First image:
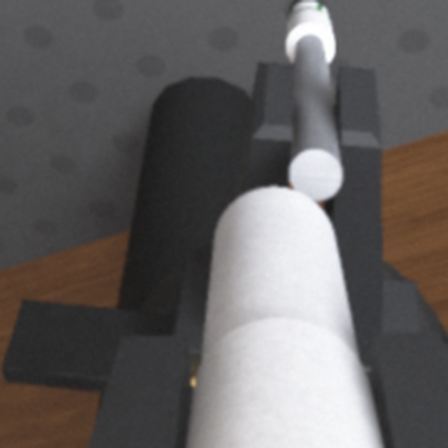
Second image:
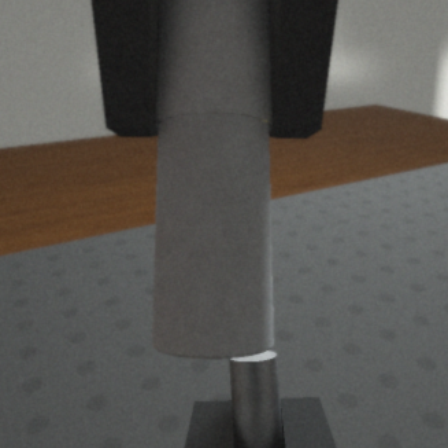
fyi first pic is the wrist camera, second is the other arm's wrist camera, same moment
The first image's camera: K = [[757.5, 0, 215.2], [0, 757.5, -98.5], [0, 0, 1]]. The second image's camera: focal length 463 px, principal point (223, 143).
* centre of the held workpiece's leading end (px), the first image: (274, 244)
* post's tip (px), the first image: (315, 175)
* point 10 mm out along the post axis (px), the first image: (317, 216)
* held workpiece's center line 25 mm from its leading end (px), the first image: (282, 408)
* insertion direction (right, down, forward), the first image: [0.11, -0.06, 0.99]
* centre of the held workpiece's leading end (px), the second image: (213, 345)
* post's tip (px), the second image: (252, 355)
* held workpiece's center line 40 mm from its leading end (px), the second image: (214, 12)
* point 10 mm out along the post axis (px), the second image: (246, 272)
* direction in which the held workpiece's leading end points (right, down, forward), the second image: [0.00, 0.98, -0.21]
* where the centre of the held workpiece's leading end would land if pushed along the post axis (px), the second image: (214, 373)
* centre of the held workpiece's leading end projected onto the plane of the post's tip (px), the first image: (275, 232)
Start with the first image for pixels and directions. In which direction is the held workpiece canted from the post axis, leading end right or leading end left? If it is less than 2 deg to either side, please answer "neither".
left
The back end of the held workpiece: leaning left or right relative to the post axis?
right
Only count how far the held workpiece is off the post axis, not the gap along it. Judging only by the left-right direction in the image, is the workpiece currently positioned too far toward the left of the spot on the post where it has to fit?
Yes
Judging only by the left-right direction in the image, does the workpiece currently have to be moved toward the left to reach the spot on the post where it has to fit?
No
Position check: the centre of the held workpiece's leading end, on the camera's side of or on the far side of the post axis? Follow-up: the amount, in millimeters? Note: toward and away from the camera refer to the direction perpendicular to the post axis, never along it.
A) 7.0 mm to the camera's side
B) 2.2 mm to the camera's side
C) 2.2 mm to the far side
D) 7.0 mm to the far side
D
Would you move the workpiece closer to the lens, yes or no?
Yes
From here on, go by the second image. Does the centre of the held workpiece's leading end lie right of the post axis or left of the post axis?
left
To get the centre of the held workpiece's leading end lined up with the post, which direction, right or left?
right
